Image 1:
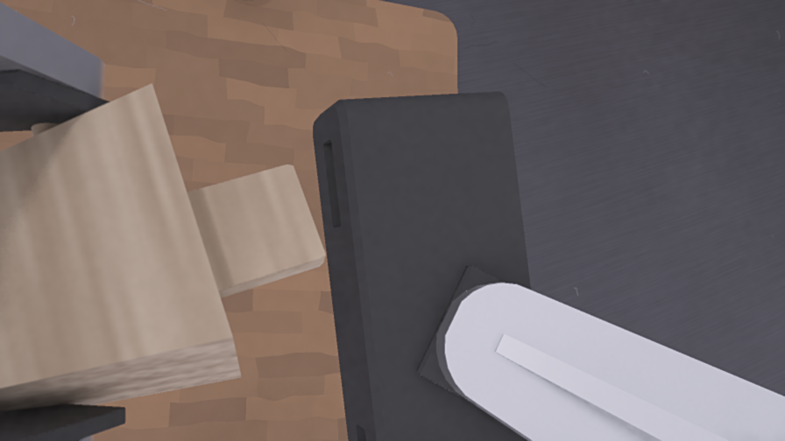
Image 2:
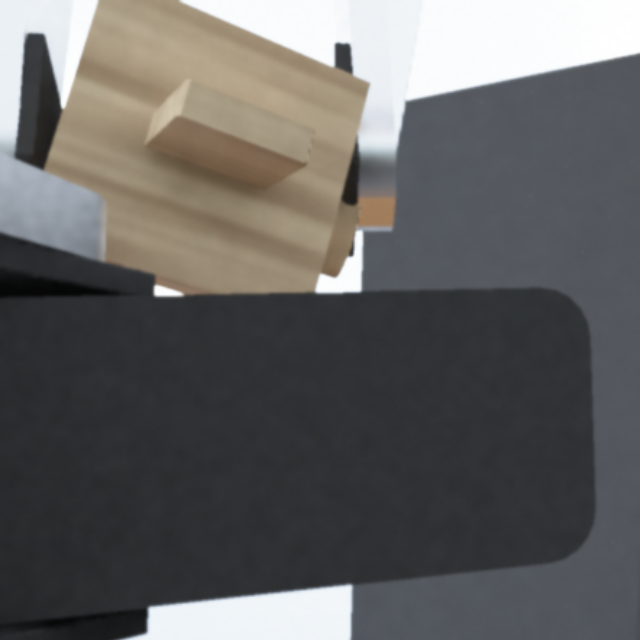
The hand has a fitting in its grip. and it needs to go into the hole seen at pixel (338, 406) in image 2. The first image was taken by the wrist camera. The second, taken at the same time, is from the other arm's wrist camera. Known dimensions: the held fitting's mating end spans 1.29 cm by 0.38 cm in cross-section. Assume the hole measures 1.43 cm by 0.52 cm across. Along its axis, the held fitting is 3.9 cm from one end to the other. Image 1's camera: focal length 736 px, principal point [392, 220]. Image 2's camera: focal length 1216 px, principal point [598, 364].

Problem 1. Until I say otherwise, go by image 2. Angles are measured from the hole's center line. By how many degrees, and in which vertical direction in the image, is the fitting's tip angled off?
5° up

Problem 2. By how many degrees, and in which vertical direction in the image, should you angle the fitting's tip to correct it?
5° down

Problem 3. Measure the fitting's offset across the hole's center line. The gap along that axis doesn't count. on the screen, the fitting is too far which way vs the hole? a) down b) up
b

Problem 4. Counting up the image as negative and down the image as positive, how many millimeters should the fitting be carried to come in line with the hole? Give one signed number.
+26.6 mm

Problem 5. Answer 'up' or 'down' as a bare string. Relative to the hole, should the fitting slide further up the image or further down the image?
down

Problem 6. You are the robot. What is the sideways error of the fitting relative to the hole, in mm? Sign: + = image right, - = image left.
-6.3 mm

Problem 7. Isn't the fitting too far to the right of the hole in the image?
No

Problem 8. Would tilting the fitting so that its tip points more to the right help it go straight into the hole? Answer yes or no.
no
